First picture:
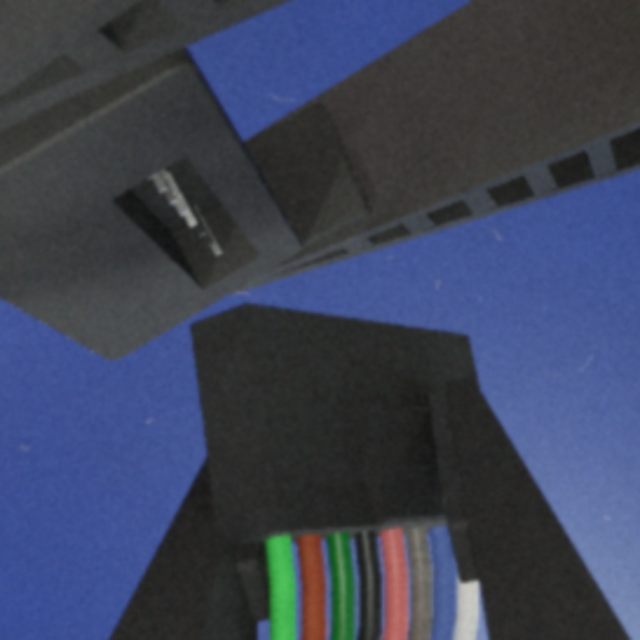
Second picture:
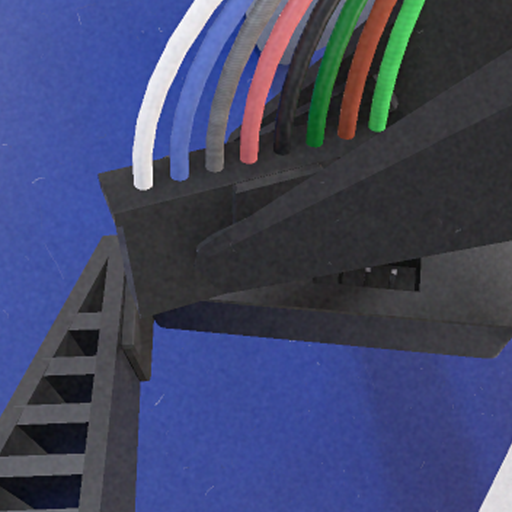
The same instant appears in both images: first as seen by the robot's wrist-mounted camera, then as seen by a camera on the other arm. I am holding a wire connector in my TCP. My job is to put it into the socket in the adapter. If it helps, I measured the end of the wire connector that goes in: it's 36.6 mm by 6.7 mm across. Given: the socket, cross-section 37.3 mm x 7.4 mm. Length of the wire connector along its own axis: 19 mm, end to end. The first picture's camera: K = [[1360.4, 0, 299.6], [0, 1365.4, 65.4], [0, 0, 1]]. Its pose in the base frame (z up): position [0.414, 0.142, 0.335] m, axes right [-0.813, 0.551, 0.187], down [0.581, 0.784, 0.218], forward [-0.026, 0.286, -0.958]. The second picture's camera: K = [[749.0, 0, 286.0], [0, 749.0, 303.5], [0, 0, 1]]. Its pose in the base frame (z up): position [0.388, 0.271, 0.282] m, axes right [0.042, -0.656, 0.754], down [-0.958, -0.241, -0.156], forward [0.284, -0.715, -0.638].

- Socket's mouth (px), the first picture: (195, 231)
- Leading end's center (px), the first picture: (341, 328)
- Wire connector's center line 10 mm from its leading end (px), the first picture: (360, 433)
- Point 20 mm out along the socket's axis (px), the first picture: (295, 413)
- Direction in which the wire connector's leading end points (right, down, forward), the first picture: [-0.16, -0.90, 0.40]
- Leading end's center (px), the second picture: (264, 263)
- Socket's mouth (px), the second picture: (301, 259)
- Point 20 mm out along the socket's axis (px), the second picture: (299, 198)
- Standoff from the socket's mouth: 1.46 cm
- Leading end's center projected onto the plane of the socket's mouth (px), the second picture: (270, 302)
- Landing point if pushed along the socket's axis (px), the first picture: (269, 203)

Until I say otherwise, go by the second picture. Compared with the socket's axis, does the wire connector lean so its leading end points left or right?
Left

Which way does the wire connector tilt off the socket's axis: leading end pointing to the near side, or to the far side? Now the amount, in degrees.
19.2 deg to the near side

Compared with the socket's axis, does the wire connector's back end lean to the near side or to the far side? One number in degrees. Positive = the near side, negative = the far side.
-19.2

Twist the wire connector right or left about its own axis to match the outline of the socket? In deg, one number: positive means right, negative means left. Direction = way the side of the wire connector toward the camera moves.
-29.2

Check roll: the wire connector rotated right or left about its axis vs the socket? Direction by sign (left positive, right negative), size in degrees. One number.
-29.2

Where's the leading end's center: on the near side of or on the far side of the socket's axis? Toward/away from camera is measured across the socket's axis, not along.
Near side

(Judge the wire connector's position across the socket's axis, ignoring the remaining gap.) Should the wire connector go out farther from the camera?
Yes

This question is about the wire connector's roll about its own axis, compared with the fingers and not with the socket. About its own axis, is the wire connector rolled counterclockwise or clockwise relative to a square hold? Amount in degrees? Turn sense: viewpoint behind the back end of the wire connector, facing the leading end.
29.2 deg counterclockwise

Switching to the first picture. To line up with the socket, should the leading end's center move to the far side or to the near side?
Near side
